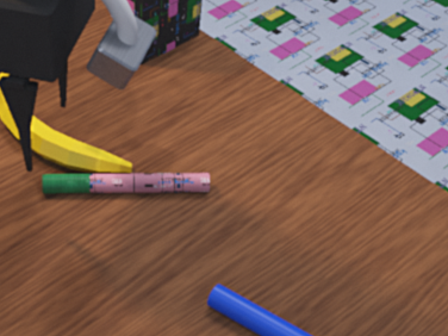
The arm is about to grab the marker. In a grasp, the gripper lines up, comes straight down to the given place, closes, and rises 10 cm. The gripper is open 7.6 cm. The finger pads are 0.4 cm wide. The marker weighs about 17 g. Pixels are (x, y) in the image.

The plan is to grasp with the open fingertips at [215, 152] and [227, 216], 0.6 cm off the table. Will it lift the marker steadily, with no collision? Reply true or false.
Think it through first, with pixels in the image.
Way in: clear.
Between the pads: nothing. They close 0.9 cm to the side of it.
Answer: false
